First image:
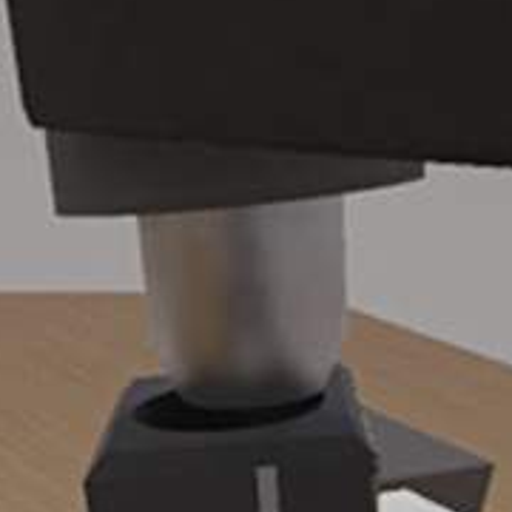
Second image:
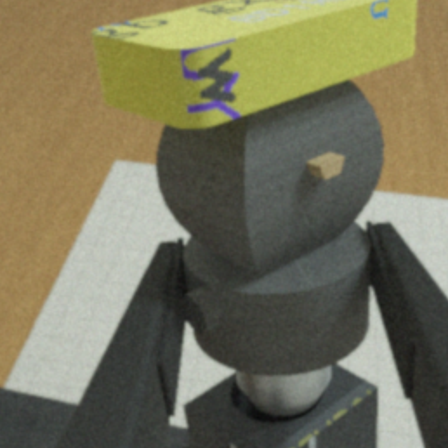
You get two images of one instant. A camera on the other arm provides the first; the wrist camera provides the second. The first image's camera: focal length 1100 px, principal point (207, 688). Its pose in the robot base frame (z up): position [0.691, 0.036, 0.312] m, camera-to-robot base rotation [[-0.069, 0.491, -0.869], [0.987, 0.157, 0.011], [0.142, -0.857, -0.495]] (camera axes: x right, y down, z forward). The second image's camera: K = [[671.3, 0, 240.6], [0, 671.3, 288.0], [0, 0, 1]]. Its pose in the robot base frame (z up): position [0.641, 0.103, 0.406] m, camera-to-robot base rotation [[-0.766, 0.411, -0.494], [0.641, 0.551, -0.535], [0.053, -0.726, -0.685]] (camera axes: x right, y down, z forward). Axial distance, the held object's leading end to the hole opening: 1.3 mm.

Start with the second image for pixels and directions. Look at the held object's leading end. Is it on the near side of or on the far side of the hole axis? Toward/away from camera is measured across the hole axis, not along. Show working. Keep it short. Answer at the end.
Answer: The second image: tip at (284, 391), hole at (276, 390)
The first image: tip at (253, 390), hole at (228, 403)
Let g be the gap along the axis, d the offset away from the second image's camera, and s the offset to the right in the second image
s ≈ 1.8 mm
In the second image it looks -0.6 mm out along the axis: 0.75 g + 0.66 d = -0.6
In the first image it looks 3.0 mm across the axis (right is positive): -0.73 d + 0.69 s = 3.0
Solving: g = 1.3 mm, d = -2.4 mm
=> near side
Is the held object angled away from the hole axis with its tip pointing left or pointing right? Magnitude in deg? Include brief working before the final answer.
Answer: Tip at (284, 391)
50 mm back along its center line: (273, 198)
If it were straight, that would be at (268, 201)
The difference has a component of 5.3 px right
At about 5.05 px/mm, that's 5.3 / 5.05 = 1.0 mm
Its back end leans asin(1.0 / 50) = 1° that way, so its tip points left
=> 1 deg left
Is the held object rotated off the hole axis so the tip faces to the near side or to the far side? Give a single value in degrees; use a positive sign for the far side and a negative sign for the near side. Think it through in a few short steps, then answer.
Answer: If it were straight, the held object would be seen about 48° from end-on
It's seen about 49° from end-on
Its back end leans 49 - 48 = 1° to the far side, so its tip points to the near side
=> -1
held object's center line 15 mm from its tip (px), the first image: (242, 251)
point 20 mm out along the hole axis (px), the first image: (212, 217)
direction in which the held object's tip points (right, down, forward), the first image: [0.10, 0.88, 0.46]
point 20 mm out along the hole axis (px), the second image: (270, 323)
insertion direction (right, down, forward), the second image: [0.10, 0.84, 0.54]
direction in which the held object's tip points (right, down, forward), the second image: [0.08, 0.85, 0.52]
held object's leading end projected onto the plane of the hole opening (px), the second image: (284, 395)
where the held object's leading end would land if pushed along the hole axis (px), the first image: (254, 401)
